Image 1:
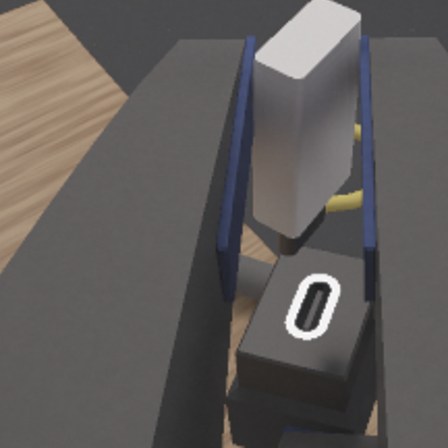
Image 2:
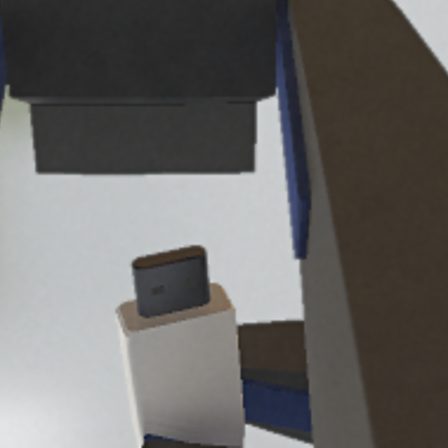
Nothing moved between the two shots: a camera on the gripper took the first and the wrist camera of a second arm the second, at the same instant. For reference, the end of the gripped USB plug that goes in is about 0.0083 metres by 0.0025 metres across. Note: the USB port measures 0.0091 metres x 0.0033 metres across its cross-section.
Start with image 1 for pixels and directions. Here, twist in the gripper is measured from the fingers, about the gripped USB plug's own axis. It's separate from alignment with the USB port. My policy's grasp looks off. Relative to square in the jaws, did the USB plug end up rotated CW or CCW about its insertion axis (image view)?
CW
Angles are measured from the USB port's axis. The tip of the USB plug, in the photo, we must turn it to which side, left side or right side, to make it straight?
right
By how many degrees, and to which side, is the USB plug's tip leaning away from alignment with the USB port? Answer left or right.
2.3 degrees, left
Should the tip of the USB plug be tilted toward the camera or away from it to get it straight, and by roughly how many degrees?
Toward the camera, 4.6°
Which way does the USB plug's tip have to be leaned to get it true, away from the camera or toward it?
Toward
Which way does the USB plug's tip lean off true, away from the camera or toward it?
Away
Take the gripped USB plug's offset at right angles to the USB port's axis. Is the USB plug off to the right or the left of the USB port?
It's off to the left.
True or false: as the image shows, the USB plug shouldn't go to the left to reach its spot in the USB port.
True
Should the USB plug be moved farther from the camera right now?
Yes
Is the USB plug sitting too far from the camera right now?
No
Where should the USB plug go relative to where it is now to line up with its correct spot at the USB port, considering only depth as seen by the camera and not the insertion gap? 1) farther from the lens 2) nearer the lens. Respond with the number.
1
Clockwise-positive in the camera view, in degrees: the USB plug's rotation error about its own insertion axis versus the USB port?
15.6°
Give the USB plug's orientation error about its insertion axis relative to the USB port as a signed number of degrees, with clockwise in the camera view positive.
15.6°
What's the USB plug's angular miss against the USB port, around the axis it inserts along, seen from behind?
15.6 degrees clockwise
